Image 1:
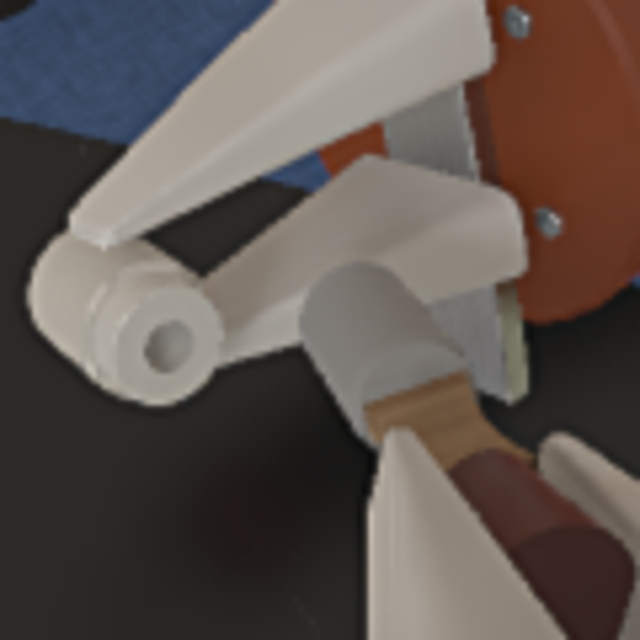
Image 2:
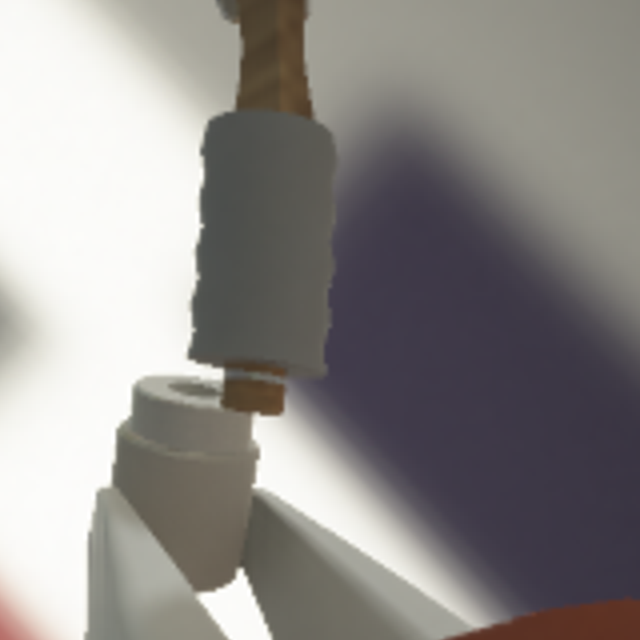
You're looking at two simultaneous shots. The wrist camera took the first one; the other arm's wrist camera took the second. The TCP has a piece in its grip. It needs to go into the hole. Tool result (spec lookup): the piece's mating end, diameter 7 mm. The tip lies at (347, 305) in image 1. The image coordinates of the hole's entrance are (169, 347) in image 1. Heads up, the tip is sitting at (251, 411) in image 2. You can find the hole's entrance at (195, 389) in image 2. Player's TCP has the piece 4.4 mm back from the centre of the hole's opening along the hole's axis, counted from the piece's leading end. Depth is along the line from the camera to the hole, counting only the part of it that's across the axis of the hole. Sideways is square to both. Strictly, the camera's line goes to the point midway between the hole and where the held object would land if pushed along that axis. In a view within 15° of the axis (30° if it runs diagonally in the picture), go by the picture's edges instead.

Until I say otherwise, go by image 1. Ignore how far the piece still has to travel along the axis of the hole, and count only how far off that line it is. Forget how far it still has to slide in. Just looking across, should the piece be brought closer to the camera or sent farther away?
closer
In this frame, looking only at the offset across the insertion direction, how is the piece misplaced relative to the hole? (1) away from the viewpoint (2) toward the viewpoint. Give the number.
1
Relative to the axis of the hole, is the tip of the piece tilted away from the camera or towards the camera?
away
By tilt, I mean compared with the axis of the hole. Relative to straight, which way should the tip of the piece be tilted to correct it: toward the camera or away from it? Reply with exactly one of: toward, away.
toward
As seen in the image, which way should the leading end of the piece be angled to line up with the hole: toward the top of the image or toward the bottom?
bottom
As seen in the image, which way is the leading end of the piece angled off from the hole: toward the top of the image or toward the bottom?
top
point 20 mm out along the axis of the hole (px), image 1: (245, 407)
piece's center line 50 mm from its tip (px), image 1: (471, 478)
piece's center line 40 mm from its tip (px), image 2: (271, 63)
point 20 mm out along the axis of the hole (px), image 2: (211, 238)
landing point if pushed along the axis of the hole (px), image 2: (245, 450)
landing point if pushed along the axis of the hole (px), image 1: (329, 295)
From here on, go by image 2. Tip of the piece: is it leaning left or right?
Right.
